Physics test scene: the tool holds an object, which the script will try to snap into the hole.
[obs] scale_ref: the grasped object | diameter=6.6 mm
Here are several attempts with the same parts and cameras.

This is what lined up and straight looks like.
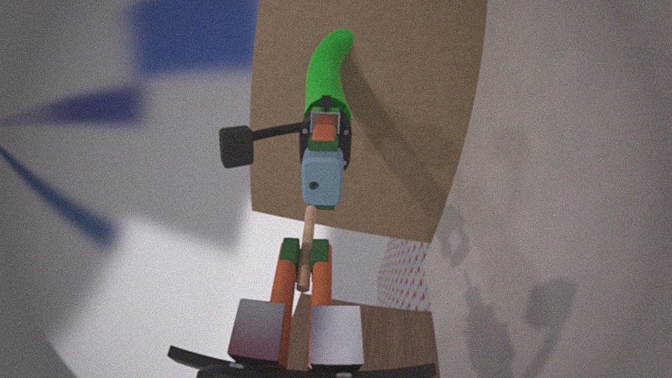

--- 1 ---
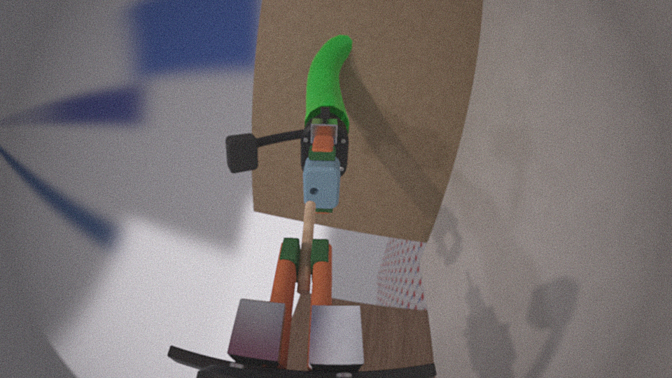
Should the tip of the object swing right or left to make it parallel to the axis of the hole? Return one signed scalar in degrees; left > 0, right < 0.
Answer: -1
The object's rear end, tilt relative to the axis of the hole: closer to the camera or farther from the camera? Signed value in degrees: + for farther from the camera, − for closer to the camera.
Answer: 7
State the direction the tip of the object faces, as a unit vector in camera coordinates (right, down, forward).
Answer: [-0.01, -0.66, 0.75]

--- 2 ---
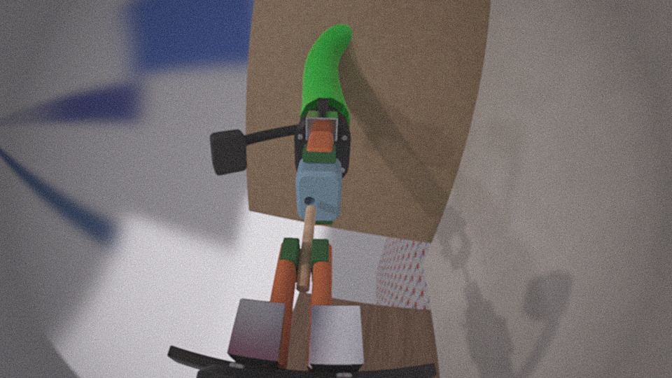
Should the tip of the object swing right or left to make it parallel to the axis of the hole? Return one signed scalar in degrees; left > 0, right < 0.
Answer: 1
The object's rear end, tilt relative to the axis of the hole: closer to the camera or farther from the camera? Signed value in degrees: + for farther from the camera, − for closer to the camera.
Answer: -1
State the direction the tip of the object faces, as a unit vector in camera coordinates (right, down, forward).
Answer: [-0.01, -0.57, 0.82]

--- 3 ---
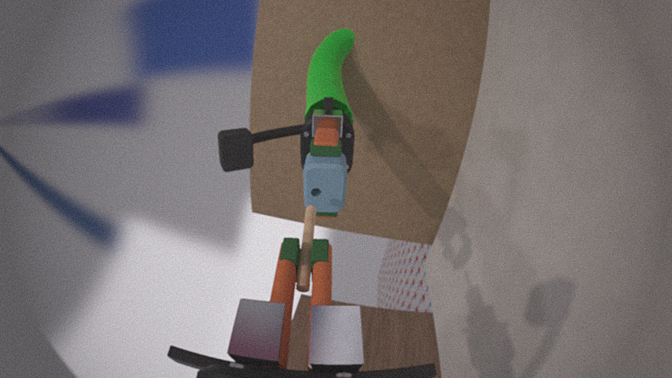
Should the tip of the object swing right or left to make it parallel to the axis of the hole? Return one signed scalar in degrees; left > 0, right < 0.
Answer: 0
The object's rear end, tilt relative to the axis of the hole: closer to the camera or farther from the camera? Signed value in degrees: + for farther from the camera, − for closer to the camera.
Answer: 0
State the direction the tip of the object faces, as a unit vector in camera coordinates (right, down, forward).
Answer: [-0.01, -0.57, 0.82]

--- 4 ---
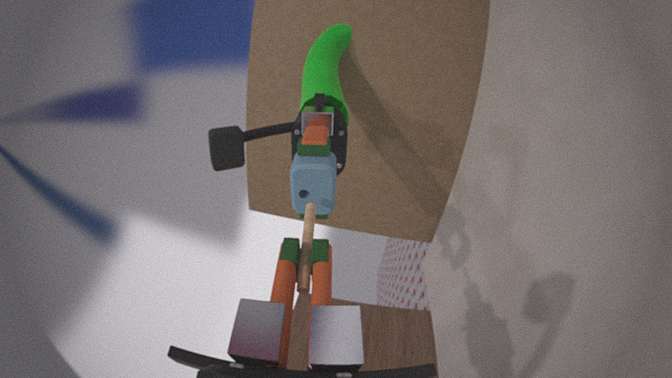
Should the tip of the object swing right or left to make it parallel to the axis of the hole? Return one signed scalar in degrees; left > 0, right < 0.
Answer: 0
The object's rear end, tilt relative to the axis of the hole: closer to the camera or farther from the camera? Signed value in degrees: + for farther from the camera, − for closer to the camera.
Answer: 3
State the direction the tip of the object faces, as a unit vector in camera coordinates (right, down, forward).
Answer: [-0.01, -0.62, 0.79]

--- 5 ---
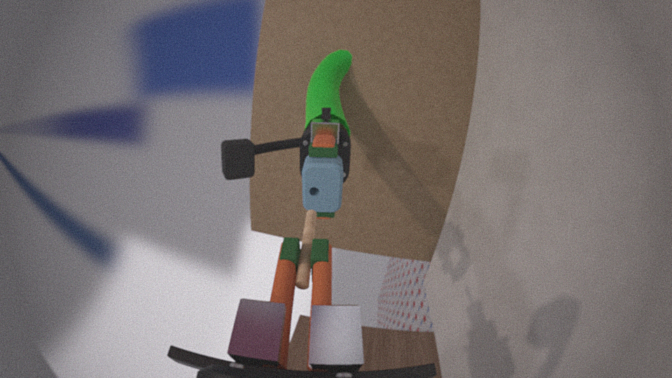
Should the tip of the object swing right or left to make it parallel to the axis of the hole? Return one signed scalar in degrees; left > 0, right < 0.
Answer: 0
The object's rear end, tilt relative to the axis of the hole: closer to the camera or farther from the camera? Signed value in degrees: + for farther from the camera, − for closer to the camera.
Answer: 0
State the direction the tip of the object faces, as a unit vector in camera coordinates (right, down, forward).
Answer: [-0.01, -0.47, 0.88]

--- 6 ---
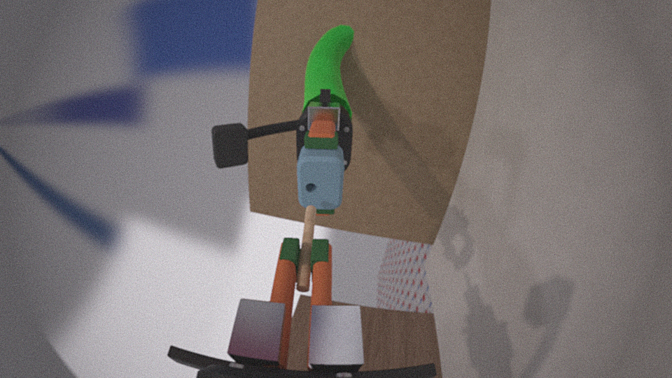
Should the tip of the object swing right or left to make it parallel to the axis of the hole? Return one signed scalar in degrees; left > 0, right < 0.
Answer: 0
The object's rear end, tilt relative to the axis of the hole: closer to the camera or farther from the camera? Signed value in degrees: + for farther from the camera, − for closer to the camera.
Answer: 0
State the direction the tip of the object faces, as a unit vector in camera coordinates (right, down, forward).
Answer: [-0.01, -0.57, 0.82]

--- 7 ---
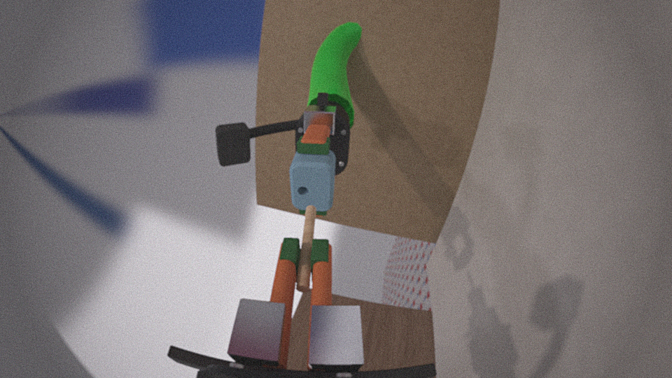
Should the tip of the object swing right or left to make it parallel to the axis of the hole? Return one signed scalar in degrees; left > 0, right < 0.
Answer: -2
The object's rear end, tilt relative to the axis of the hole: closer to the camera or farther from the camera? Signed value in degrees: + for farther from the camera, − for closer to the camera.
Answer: -2
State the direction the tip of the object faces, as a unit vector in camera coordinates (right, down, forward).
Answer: [-0.01, -0.57, 0.82]
